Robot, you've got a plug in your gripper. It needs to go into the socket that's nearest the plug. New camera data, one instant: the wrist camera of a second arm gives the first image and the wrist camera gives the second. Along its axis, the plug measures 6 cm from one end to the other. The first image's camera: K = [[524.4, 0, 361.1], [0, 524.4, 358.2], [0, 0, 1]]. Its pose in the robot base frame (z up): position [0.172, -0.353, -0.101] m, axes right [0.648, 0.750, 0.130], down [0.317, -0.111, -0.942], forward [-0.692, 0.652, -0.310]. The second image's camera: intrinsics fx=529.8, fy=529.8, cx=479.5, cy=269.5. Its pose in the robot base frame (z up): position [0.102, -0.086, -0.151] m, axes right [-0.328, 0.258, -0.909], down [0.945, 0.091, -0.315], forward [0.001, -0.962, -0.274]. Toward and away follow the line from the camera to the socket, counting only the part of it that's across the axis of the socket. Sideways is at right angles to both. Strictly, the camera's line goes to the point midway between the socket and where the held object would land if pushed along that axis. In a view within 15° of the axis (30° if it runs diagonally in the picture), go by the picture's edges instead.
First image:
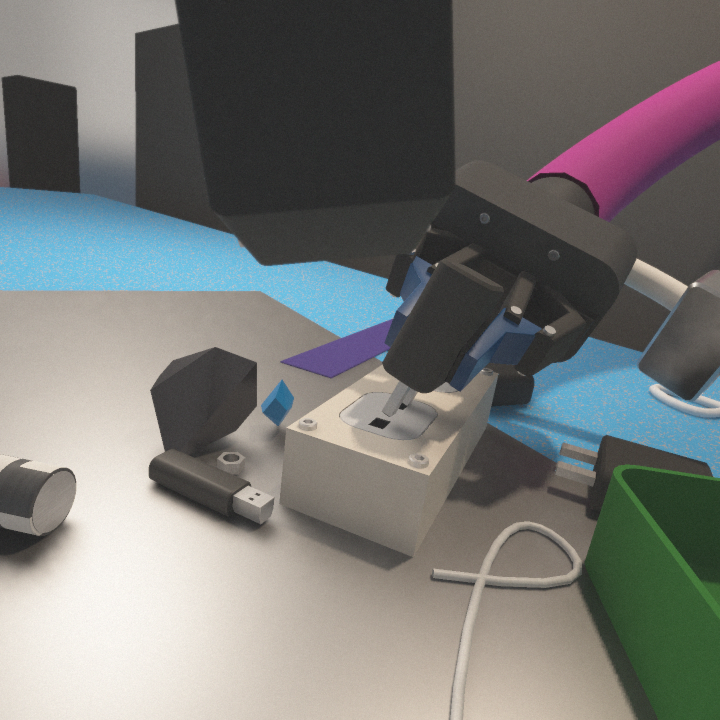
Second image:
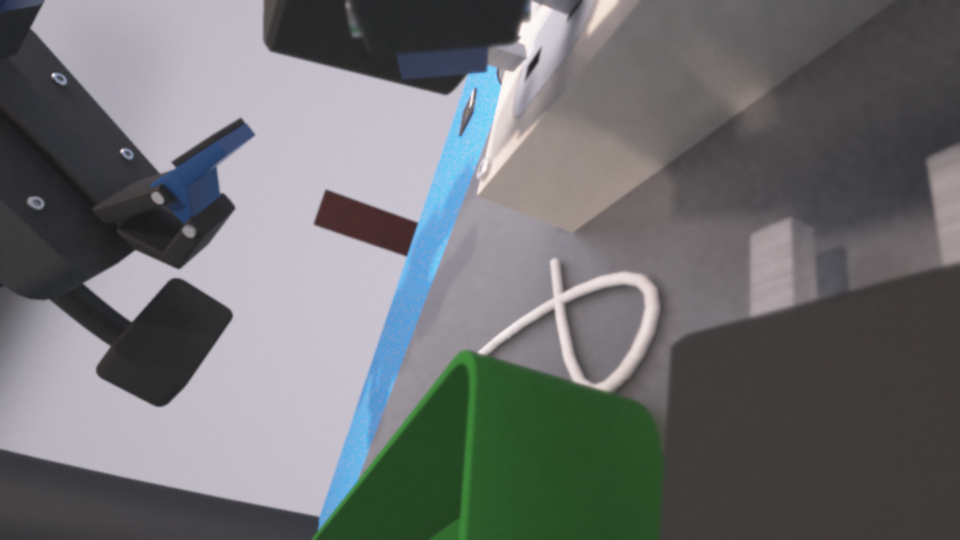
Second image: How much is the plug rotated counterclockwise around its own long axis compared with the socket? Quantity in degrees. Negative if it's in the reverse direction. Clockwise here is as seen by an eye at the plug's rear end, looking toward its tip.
0
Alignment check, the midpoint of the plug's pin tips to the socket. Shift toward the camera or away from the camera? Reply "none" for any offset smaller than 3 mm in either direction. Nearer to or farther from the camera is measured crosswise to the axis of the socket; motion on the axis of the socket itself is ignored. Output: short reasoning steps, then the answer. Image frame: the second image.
The second image: tip at (546, 31), socket at (553, 34)
The first image: tip at (396, 407), socket at (390, 413)
Let g be the gap along the axis, d the offset away from the second image's camera, and s the offset downward in the second image
s ≈ -0.1 mm
In the second image it looks 1.9 mm out along the axis: 0.97 g + 0.24 d = 1.9
In the first image it looks 2.2 mm across the axis (right is positive): -0.93 d + 0.37 s = 2.2
Solving: g = 2.6 mm, d = -2.4 mm
Final answer: none
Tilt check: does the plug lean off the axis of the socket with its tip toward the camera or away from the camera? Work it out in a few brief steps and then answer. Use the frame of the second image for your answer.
If it were straight, the plug would be seen about 77° from end-on
It's seen about 58° from end-on
Its rear end leans 77 - 58 = 19° toward the camera, so its tip points away from the camera
Final answer: Away
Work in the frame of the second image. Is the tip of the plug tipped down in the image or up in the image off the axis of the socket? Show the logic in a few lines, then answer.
Tip at (546, 31)
10 mm back along its center line: (511, 18)
If it were straight, that would be at (509, 12)
The difference has a component of 4.4 px down in the image
At about 4.76 px/mm, that's 4.4 / 4.76 = 0.9 mm
Its rear end leans asin(0.9 / 10) = 5° that way, so its tip points up in the image
Final answer: Up
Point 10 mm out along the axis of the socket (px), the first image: (393, 390)
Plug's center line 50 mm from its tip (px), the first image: (462, 298)
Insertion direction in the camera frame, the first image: [-0.13, 0.94, 0.31]
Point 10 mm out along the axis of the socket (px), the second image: (517, 16)
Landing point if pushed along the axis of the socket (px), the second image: (555, 35)
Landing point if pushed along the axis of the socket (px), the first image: (395, 413)
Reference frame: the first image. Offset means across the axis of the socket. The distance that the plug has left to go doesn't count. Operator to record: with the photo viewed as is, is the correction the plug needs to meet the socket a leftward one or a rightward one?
Leftward
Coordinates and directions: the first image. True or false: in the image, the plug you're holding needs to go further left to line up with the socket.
True
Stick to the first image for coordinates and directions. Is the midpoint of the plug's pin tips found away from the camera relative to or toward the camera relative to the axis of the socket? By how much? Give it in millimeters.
Away, 1.0 mm
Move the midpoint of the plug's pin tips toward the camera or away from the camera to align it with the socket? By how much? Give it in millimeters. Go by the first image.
Toward, 1.0 mm
